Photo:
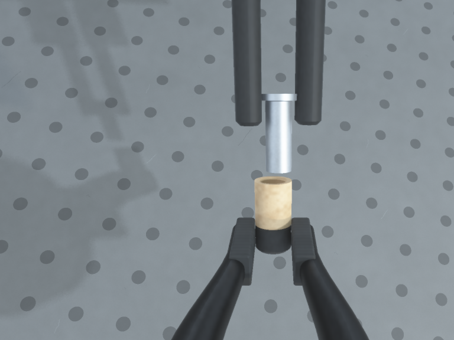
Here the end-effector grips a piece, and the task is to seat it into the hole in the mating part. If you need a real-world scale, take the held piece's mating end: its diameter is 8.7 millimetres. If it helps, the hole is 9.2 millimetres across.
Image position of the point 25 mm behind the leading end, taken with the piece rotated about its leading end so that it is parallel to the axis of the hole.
(278, 94)
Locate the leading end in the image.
(278, 170)
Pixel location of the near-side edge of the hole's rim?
(273, 183)
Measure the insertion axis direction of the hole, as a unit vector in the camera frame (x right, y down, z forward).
[0.00, 0.96, 0.29]
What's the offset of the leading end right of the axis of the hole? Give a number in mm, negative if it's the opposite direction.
2.0
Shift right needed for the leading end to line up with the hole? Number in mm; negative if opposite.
-2.0
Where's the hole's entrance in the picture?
(273, 180)
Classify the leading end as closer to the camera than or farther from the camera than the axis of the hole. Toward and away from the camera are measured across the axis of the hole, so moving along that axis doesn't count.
closer
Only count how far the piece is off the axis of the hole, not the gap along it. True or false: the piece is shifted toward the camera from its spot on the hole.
True
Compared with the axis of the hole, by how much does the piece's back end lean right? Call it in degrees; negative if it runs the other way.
0
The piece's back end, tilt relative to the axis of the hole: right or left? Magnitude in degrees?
0°
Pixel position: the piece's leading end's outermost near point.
(278, 173)
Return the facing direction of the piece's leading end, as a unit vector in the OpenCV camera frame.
[0.00, 0.96, 0.28]
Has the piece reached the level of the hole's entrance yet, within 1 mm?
no
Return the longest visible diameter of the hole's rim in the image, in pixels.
25 px
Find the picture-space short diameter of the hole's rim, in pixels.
6 px
